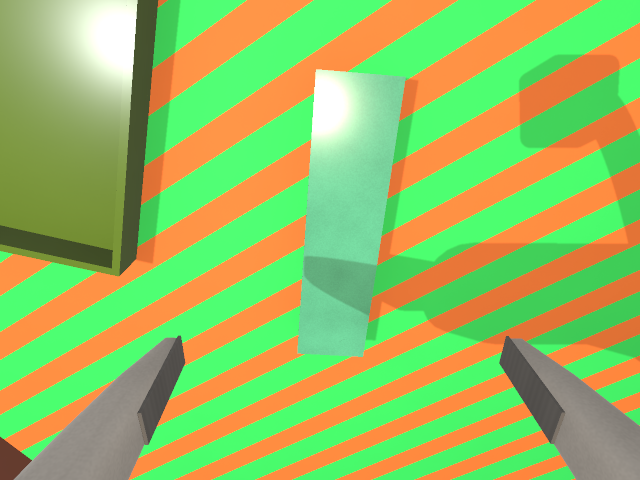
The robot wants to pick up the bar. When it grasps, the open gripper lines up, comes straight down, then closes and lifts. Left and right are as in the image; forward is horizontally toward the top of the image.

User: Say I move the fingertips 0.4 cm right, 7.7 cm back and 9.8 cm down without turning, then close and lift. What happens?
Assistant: It slips out as the fingers close.

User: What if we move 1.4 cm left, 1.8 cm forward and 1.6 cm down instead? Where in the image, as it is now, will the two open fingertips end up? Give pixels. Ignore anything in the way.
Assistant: [150, 276] and [451, 278]

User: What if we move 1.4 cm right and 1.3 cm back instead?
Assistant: [229, 378] and [535, 378]
